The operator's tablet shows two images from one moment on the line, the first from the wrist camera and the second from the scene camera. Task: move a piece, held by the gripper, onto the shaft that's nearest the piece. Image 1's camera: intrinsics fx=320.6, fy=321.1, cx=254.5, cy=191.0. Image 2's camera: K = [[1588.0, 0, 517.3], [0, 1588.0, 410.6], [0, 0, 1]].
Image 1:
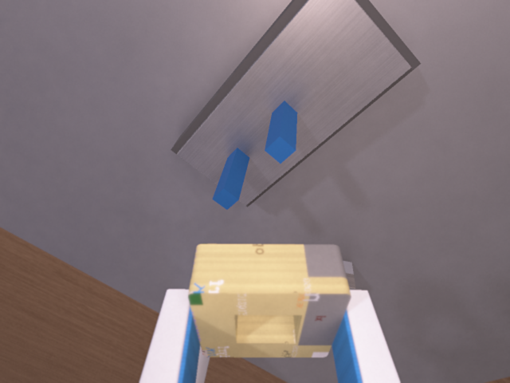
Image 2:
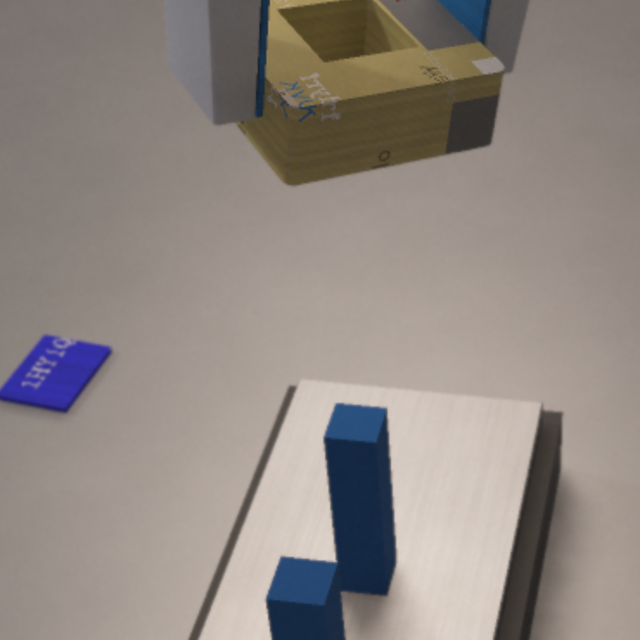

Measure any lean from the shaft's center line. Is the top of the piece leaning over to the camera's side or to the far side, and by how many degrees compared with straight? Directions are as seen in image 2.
To the camera's side, 2 degrees.
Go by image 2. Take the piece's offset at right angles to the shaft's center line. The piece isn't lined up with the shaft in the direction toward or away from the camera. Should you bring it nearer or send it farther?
Farther
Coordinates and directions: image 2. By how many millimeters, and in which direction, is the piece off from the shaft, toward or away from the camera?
4 mm toward the camera
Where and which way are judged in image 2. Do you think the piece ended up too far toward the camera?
Yes
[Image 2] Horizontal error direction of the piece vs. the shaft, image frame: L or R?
R
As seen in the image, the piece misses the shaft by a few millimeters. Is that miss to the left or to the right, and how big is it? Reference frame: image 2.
To the right, 2 mm
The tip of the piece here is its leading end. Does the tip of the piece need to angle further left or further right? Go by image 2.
Further right
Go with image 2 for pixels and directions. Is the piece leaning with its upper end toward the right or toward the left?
Its upper end is leaning toward the right.
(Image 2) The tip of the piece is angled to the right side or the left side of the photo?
It is angled to the left side.
